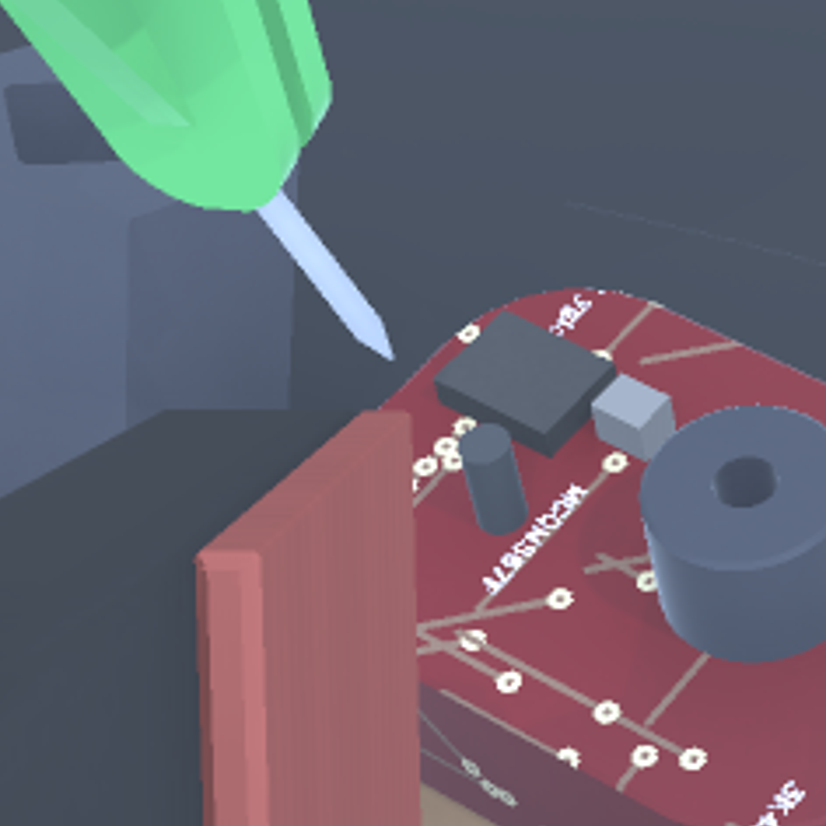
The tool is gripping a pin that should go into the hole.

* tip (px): (391, 358)
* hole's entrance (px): (745, 482)
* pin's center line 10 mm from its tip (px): (313, 257)
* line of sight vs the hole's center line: 40 degrees
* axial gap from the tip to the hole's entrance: 5.0 mm
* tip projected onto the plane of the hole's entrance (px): (405, 407)
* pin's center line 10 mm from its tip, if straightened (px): (361, 254)
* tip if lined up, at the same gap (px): (736, 432)

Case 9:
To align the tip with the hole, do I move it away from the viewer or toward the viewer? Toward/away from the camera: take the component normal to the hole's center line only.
toward

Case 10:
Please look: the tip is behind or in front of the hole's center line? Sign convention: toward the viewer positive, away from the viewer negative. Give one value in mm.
-13.7

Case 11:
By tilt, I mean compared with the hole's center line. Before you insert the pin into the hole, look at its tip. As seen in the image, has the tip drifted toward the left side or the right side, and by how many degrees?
The right side, 18 degrees

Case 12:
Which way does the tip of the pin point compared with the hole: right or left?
Right

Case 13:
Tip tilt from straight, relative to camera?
8° toward the camera.

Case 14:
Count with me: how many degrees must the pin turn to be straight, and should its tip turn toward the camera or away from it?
8 degrees, away from the camera.
